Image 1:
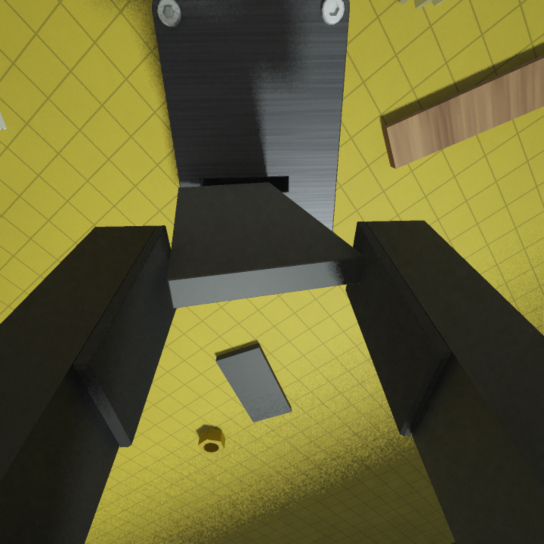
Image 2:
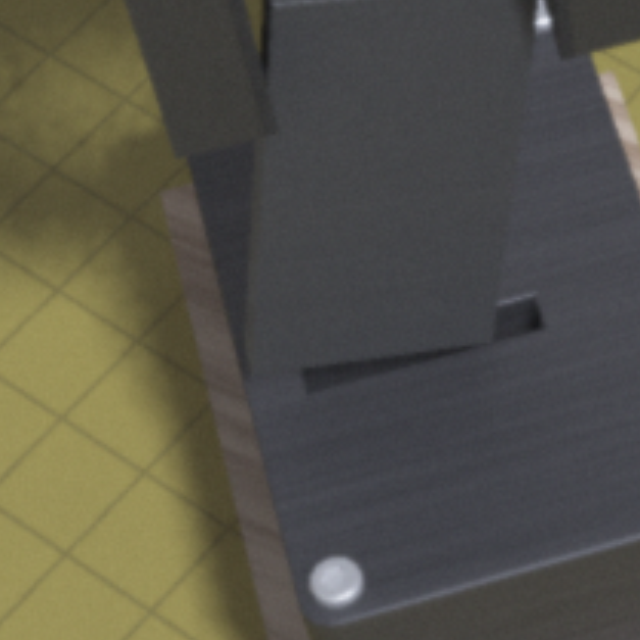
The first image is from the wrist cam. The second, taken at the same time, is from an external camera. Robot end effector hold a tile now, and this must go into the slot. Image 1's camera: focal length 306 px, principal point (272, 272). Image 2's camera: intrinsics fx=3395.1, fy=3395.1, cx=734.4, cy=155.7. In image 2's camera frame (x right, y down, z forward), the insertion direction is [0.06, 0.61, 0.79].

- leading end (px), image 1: (225, 192)
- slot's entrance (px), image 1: (244, 185)
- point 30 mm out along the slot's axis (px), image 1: (240, 207)
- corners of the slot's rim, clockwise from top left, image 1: (199, 178), (288, 176), (288, 191), (201, 194)
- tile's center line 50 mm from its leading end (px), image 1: (250, 238)
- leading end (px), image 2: (369, 344)
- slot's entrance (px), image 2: (421, 343)
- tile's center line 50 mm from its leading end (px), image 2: (392, 94)
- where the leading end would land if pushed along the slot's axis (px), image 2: (374, 364)
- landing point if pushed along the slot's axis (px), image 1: (226, 189)
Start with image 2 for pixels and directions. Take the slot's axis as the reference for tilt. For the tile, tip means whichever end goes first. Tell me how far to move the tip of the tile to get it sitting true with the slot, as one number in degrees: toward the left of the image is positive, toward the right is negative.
-12°
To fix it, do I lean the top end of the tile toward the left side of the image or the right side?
Left side
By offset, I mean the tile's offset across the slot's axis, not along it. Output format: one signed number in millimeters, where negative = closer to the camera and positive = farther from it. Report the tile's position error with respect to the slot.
-1
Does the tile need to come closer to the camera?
No.
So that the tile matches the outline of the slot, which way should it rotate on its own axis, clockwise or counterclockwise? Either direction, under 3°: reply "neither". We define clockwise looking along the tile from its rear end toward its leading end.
neither
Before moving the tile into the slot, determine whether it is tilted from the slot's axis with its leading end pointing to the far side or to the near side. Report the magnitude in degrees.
near side, 1°
